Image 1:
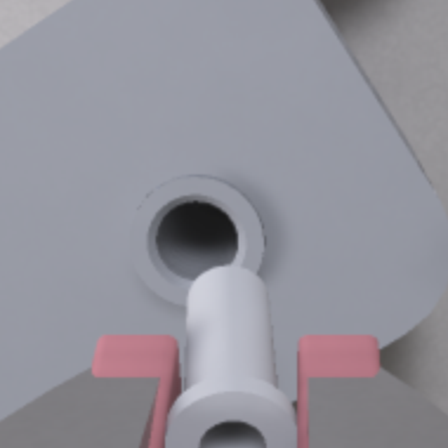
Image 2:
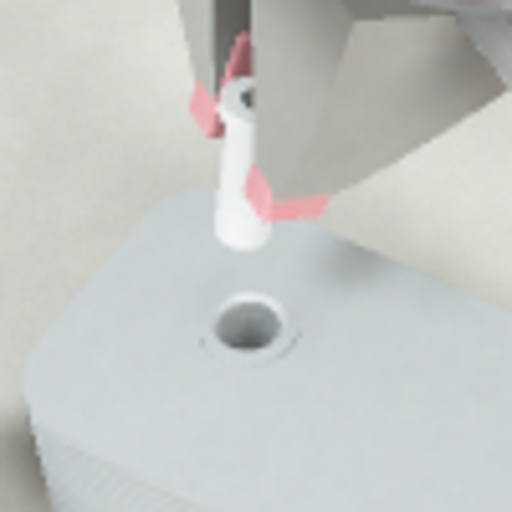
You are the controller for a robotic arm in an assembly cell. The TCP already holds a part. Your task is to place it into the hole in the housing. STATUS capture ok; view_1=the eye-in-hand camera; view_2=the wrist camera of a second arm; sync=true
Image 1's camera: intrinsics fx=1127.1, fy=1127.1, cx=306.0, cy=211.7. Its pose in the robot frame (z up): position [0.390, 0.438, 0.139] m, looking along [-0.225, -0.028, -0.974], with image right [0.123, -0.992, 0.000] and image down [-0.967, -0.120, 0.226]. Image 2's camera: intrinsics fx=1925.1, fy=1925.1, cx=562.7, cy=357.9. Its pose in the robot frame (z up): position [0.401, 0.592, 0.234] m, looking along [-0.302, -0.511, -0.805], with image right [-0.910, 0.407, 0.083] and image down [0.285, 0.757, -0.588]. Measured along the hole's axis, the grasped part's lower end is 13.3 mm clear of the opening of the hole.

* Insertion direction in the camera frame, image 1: [0.00, -0.23, 0.97]
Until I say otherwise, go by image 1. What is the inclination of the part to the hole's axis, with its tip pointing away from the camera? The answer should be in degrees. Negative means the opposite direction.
-10.1
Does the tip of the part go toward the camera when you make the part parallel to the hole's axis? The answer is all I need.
No
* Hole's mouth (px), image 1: (196, 243)
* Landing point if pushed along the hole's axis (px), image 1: (237, 259)
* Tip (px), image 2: (242, 230)
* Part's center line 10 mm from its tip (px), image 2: (250, 168)
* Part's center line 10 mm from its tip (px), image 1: (230, 365)
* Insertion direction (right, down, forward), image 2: [-0.08, 0.59, 0.80]
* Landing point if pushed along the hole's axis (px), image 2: (247, 295)
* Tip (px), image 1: (228, 301)
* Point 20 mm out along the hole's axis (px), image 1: (172, 307)
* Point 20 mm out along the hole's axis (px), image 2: (241, 221)
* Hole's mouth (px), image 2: (249, 321)
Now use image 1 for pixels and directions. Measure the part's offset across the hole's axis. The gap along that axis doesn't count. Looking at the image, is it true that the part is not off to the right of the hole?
No
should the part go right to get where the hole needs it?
no
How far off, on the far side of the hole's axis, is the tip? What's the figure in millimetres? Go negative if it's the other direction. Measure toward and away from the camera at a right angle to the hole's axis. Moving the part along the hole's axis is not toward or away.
0.4
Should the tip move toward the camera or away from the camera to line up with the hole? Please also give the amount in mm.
Toward, 0.4 mm
